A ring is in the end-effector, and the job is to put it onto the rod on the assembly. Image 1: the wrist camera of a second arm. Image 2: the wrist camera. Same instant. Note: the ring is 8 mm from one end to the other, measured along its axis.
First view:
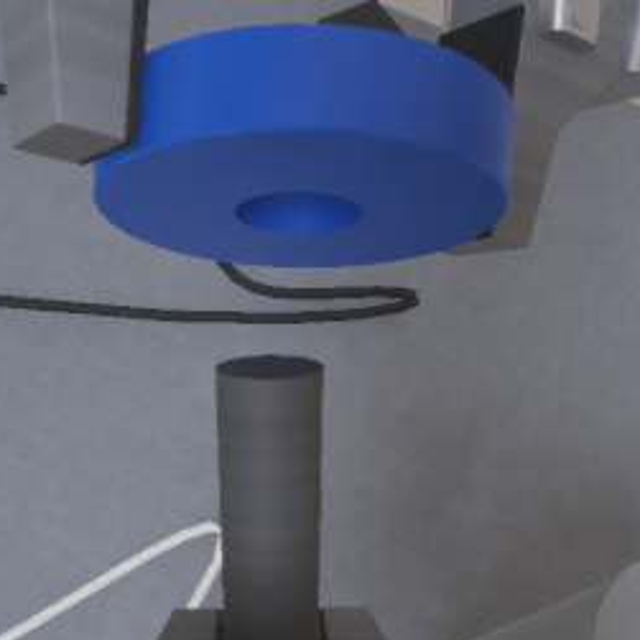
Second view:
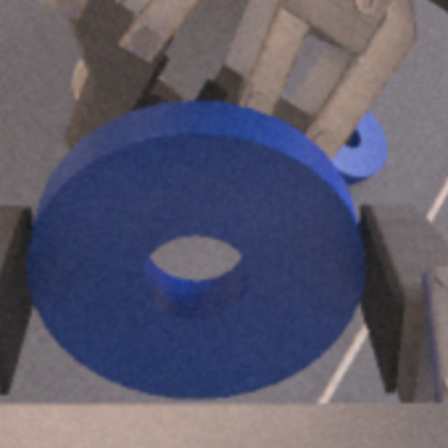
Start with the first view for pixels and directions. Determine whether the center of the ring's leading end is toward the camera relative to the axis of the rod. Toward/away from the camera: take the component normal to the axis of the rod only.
no
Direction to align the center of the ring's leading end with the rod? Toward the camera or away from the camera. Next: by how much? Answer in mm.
toward, 5 mm
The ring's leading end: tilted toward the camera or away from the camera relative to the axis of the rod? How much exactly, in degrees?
toward, 22 degrees
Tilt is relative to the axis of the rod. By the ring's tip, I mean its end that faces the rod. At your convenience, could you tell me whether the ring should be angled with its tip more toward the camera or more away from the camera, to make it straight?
Away
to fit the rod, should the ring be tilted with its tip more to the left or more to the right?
right
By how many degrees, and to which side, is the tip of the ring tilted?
2° to the left
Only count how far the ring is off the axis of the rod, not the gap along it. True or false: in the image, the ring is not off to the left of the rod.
True
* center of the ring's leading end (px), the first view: (298, 214)
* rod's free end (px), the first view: (269, 366)
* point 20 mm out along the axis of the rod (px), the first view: (267, 153)
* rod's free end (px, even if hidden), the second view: (207, 189)
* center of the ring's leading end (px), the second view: (195, 240)
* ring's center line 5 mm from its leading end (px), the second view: (195, 264)
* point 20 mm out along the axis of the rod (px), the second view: (247, 232)
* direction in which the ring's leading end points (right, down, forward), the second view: [0.01, -0.54, 0.84]
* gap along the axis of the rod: 14 mm
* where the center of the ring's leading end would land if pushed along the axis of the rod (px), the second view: (172, 208)
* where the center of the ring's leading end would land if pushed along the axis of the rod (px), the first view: (297, 356)
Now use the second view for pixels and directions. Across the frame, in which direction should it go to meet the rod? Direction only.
right
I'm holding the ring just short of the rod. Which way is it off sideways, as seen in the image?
Left.
